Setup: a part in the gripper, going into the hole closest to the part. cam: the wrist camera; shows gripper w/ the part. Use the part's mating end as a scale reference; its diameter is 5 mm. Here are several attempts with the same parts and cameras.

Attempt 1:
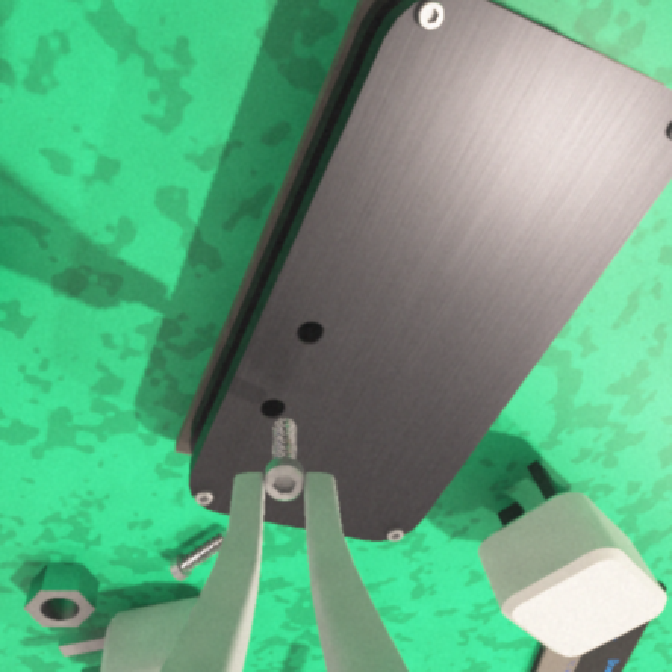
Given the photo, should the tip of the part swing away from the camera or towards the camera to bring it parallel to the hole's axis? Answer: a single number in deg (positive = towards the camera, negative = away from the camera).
16
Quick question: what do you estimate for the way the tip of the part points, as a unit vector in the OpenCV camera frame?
[0.00, -0.29, 0.96]

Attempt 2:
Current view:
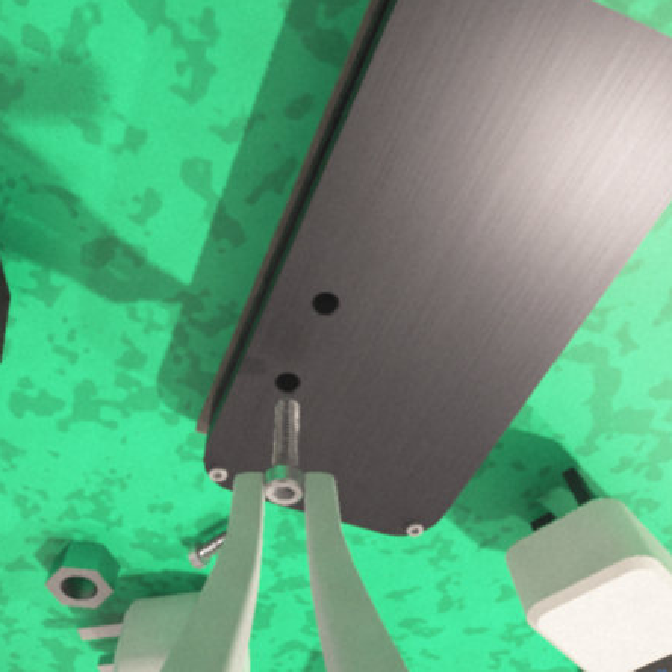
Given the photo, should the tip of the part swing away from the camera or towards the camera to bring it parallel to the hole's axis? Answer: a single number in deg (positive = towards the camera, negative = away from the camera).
-8
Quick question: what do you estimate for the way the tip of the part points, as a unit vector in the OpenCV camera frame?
[0.04, -0.60, 0.80]

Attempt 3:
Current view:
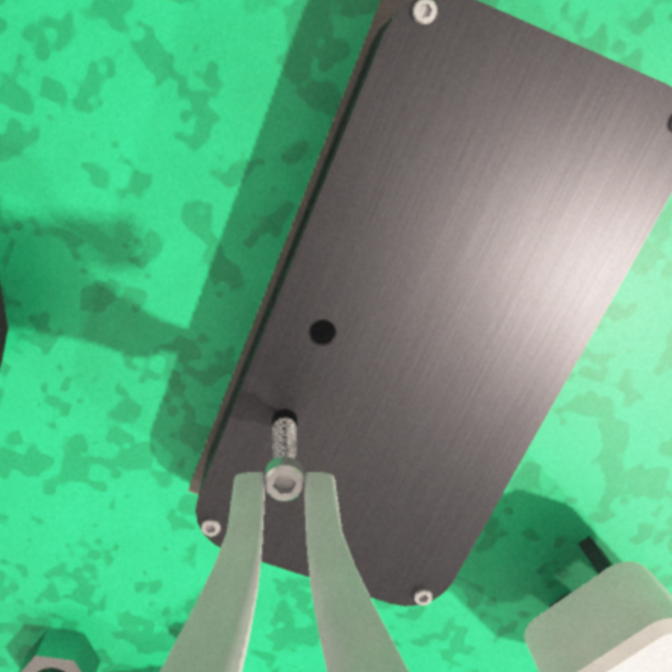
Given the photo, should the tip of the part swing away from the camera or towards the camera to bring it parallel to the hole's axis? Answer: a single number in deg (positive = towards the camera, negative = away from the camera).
0
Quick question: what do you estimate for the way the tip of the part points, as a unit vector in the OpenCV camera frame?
[0.00, -0.29, 0.96]

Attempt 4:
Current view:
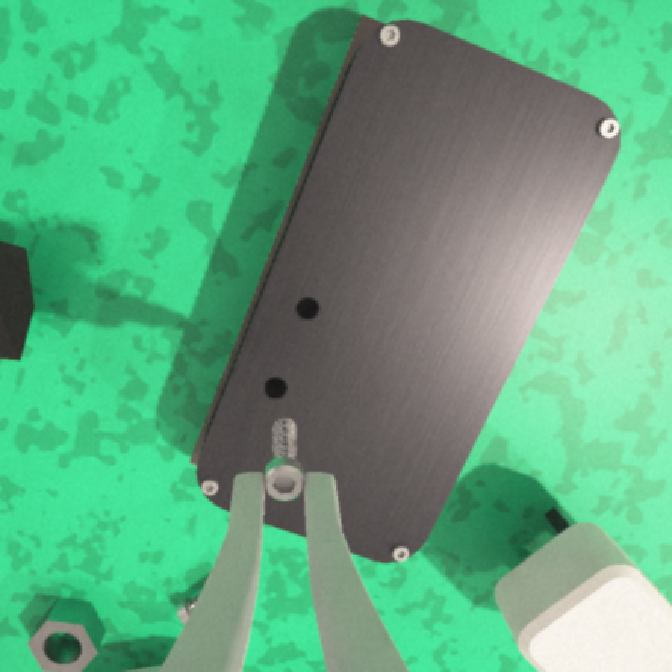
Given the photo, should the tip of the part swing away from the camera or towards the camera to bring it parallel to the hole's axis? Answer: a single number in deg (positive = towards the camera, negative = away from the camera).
-3
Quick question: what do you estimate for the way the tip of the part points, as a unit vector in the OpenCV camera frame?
[0.00, -0.29, 0.96]

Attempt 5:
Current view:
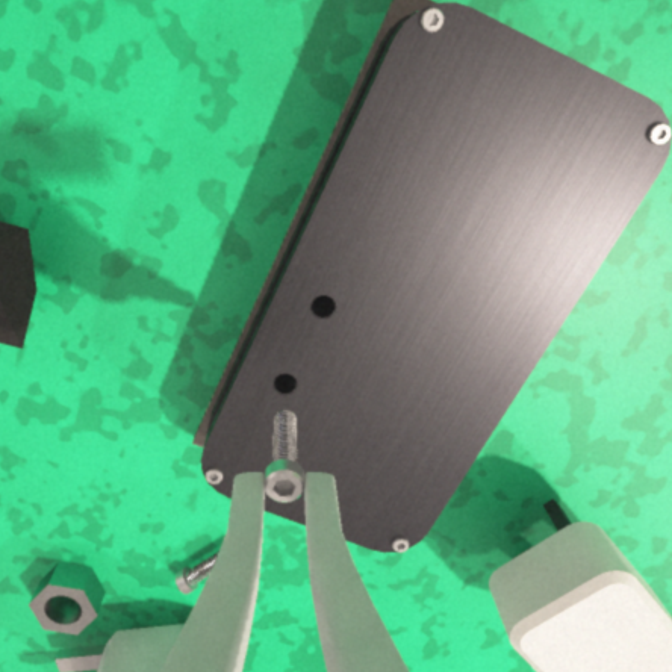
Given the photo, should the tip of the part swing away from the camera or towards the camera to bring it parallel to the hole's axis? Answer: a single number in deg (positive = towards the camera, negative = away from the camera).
-4
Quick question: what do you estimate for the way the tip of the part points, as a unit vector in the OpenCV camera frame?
[0.01, -0.41, 0.91]

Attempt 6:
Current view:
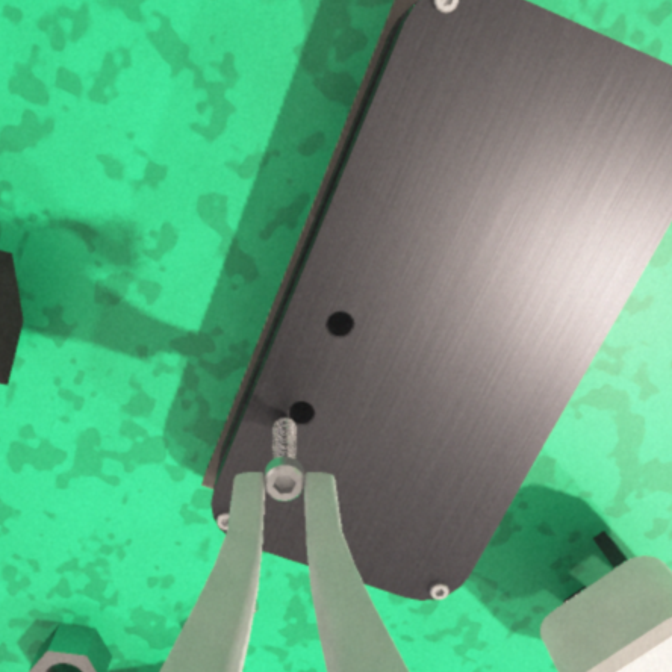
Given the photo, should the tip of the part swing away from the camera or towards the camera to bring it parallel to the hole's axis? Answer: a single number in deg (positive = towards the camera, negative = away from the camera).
0
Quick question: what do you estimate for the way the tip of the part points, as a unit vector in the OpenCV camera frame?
[0.00, -0.29, 0.96]

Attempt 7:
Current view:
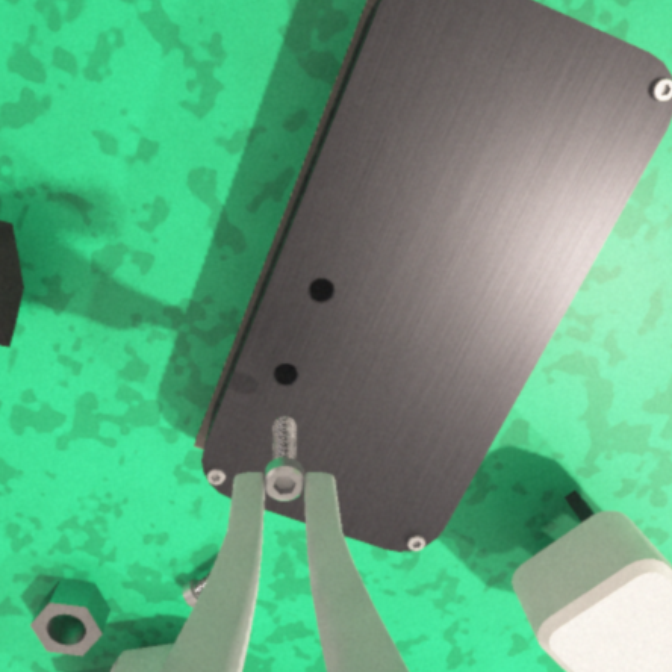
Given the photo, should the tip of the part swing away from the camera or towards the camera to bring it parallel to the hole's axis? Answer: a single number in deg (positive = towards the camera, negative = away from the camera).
0
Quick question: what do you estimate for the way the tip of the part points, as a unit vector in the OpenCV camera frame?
[0.00, -0.31, 0.95]

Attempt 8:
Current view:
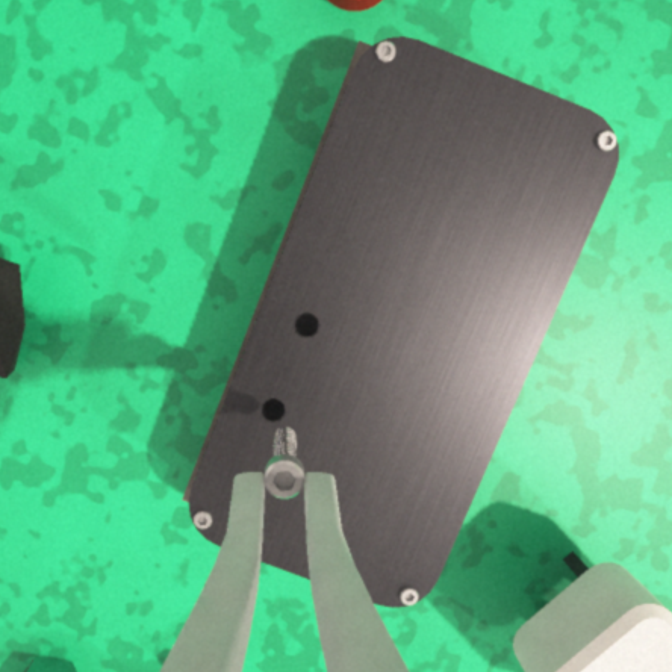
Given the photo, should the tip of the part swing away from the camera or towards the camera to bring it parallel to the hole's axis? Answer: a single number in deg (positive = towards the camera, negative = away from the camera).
-3
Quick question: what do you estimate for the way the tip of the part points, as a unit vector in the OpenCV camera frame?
[0.01, -0.16, 0.99]
